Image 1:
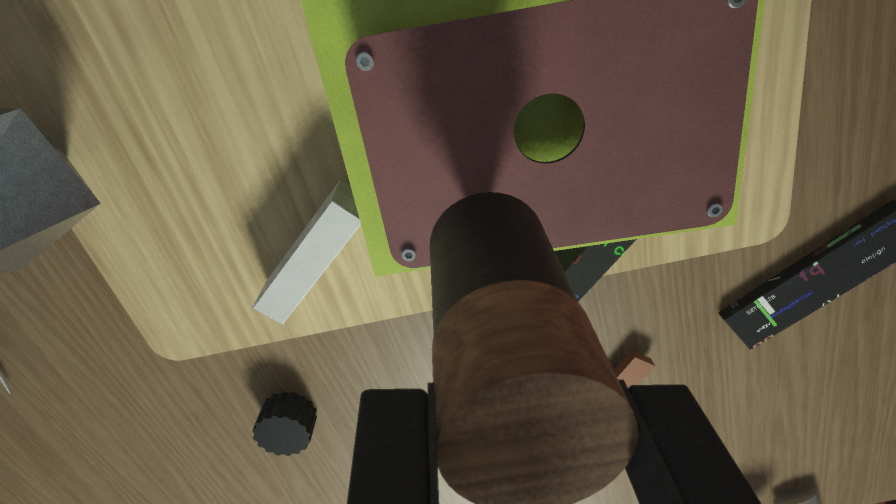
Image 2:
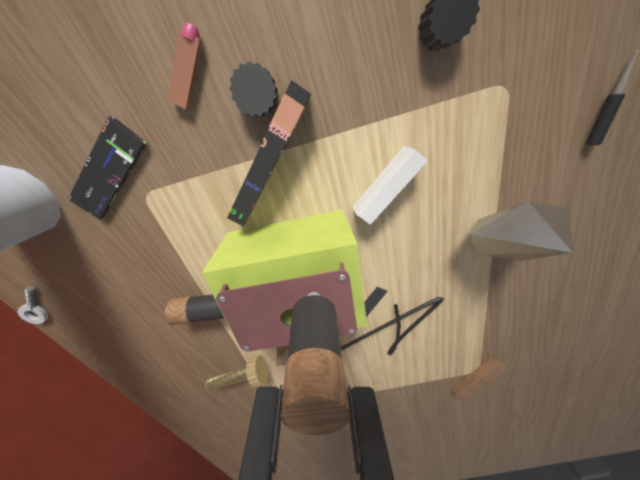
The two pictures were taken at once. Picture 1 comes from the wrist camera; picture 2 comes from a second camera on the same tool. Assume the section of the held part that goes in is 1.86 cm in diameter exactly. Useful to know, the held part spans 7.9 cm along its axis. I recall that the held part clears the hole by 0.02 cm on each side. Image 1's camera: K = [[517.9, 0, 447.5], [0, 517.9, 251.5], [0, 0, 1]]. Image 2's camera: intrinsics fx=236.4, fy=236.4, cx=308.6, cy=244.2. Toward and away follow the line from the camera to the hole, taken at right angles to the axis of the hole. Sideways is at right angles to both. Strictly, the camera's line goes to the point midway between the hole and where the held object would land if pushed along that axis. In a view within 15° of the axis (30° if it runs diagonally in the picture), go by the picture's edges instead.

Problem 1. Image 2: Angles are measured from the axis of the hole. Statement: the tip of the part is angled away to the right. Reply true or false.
true

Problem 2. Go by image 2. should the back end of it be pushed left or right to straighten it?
right

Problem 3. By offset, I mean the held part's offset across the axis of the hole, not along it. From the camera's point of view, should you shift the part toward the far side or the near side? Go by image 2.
The far side

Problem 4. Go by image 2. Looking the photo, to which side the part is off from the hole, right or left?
Right

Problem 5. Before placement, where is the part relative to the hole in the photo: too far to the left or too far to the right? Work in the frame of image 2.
It's too far to the right.
